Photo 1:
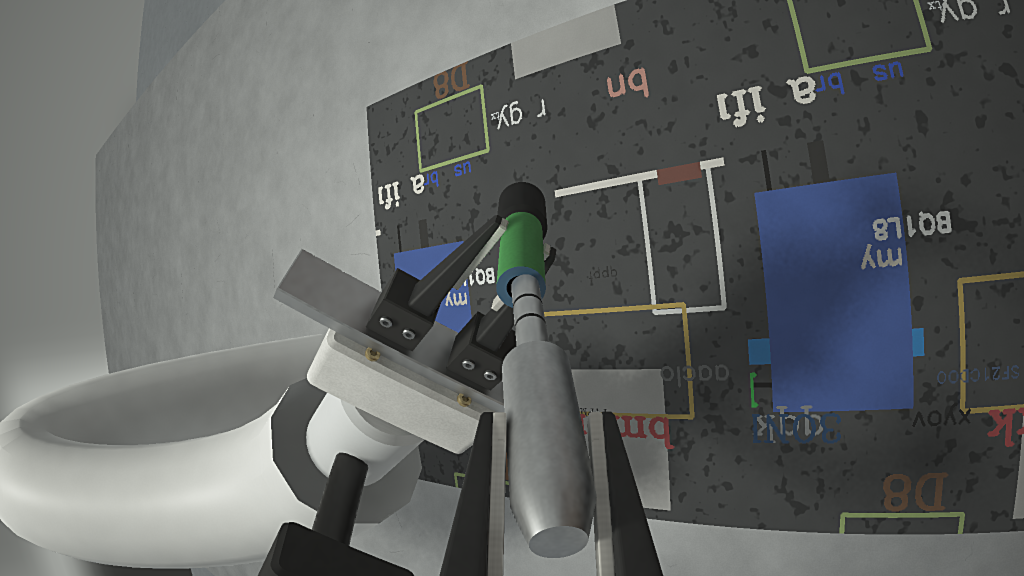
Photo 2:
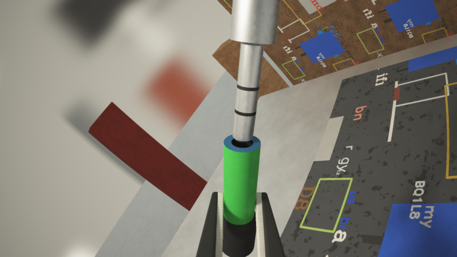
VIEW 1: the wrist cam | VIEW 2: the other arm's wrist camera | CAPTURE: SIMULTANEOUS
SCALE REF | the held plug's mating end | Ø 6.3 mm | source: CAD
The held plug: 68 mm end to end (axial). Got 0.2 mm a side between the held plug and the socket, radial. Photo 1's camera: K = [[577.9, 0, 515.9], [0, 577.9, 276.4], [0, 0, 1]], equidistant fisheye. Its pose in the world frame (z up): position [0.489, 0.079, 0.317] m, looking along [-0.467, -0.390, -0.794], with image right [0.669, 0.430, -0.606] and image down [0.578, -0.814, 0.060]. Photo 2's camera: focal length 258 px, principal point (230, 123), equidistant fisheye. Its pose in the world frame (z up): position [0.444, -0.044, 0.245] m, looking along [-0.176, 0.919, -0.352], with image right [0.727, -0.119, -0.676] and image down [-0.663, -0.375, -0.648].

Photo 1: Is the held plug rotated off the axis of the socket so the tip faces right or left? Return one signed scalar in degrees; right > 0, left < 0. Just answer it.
-4

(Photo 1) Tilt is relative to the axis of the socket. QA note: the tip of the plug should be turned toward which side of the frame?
Right

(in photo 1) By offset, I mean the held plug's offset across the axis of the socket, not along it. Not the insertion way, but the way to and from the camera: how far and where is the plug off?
1.2 mm too close to the camera

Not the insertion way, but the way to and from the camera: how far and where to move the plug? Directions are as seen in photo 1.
1.2 mm farther from the camera

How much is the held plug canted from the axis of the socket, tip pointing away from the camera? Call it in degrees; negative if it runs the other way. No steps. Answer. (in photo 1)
-1

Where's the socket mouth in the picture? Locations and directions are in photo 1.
(521, 288)

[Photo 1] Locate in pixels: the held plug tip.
(525, 284)

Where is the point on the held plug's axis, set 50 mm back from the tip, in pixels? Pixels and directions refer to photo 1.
(546, 447)

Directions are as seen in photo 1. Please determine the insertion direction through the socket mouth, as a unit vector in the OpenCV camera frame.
[0.01, -0.50, 0.87]

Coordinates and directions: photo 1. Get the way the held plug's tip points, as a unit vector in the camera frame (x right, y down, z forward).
[-0.06, -0.50, 0.86]

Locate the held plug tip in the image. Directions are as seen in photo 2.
(242, 139)

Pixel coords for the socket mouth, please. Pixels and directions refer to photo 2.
(242, 142)

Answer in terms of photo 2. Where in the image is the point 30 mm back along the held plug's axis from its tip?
(252, 40)

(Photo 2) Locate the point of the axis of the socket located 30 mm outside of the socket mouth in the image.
(245, 42)

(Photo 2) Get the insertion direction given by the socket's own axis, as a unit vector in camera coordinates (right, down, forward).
[-0.01, 0.90, 0.44]

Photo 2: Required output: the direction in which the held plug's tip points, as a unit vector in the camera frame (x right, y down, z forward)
[-0.08, 0.91, 0.41]

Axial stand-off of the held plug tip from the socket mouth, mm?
0.3 mm

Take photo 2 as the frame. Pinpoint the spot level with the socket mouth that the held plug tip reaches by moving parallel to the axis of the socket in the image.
(242, 139)

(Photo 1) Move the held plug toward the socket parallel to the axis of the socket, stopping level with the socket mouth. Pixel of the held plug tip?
(525, 283)
